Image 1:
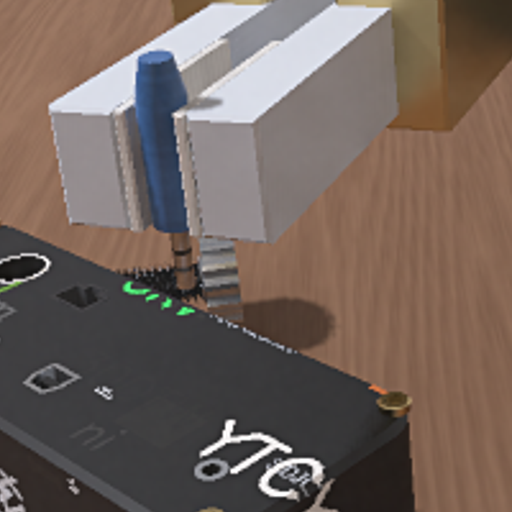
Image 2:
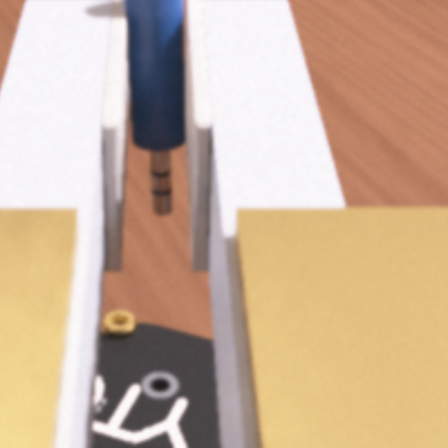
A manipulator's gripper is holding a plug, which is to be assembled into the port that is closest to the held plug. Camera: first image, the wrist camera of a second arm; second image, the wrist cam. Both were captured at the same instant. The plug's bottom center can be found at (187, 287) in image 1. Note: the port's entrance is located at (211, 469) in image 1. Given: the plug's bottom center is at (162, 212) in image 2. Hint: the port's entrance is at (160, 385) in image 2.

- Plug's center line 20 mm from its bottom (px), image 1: (173, 191)
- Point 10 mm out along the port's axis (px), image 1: (205, 426)
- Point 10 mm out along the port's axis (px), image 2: (160, 343)
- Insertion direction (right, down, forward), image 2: [0.00, 0.89, 0.46]
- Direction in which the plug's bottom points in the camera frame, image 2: [0.04, 0.91, 0.40]
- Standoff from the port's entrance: 39.6 mm
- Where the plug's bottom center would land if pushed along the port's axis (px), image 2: (162, 390)
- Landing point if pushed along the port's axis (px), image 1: (212, 465)
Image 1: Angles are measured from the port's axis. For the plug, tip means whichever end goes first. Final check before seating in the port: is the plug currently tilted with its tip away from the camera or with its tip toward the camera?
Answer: It is tilted with its tip 4.0° away from the camera.
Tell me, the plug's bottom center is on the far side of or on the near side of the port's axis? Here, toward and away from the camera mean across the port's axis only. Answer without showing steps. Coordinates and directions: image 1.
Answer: Far side
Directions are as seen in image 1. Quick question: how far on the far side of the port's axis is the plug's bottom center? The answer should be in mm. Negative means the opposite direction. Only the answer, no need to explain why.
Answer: 1.3
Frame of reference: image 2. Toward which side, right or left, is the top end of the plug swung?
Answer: left
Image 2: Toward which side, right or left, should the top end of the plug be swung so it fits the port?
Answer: right
